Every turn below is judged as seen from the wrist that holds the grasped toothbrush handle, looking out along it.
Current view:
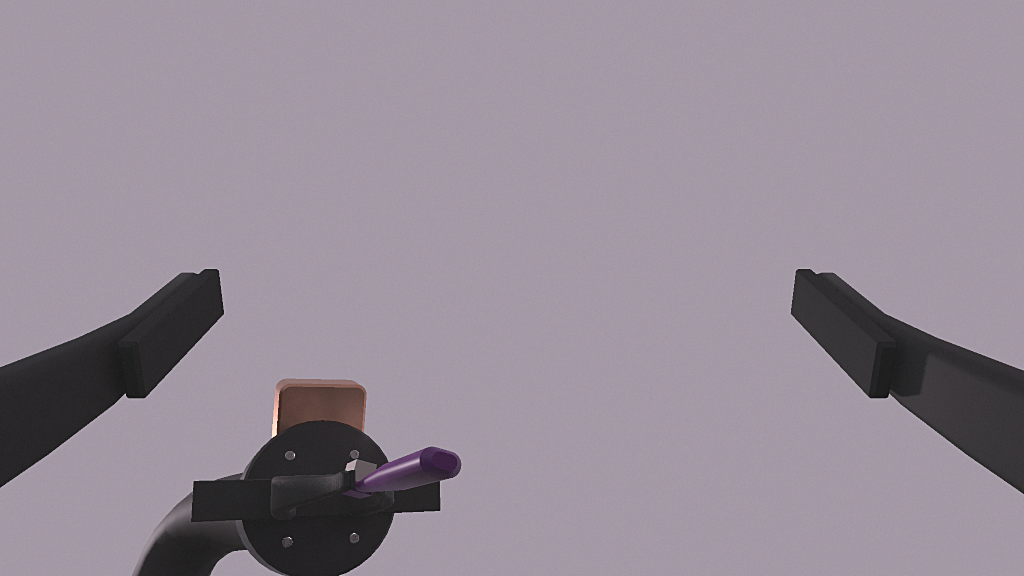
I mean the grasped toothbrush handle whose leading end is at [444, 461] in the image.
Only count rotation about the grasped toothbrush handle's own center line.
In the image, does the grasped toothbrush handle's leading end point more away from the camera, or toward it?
toward

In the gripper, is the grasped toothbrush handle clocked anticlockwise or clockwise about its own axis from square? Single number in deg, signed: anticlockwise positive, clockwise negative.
+15.8
